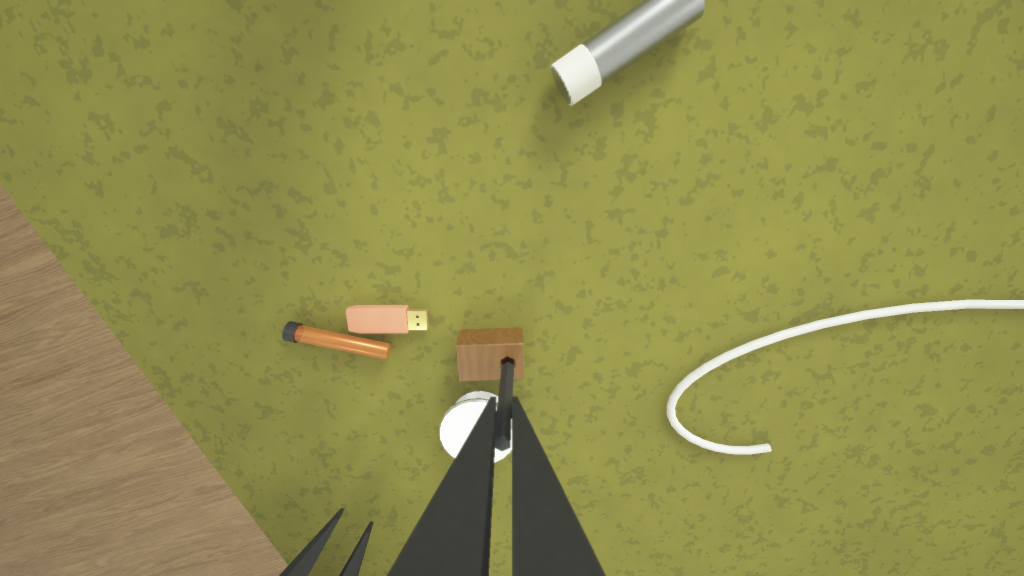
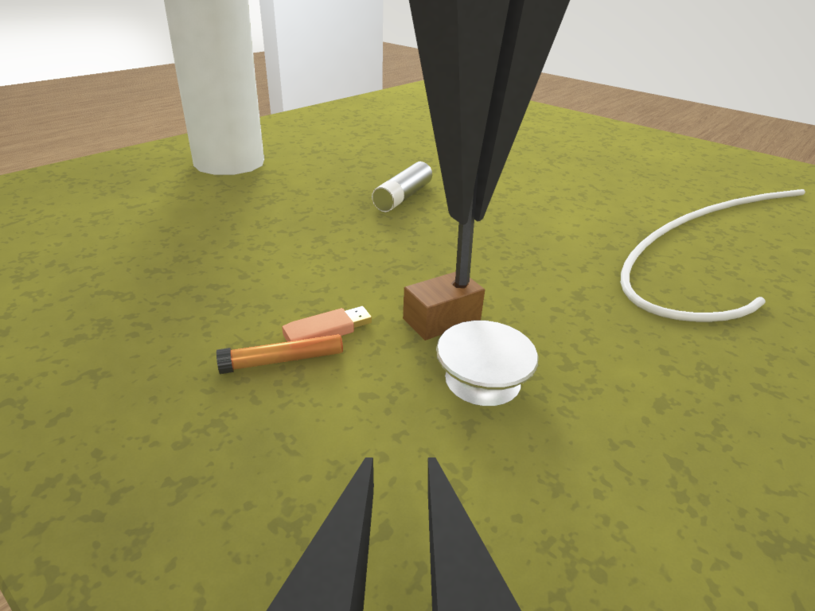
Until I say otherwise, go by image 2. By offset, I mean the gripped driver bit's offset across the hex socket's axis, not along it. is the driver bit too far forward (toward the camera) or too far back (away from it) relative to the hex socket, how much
too far forward, 1.1 mm
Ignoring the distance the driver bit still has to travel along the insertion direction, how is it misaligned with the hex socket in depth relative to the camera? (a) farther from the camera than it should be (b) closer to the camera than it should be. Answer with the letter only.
b
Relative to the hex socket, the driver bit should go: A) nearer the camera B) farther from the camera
B
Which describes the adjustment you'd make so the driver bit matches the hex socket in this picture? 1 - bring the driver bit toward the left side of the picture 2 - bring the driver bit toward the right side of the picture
1
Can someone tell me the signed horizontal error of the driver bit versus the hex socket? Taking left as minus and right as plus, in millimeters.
+1.2 mm
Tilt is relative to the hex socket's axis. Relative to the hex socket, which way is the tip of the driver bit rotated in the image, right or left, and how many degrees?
Right, 2 degrees
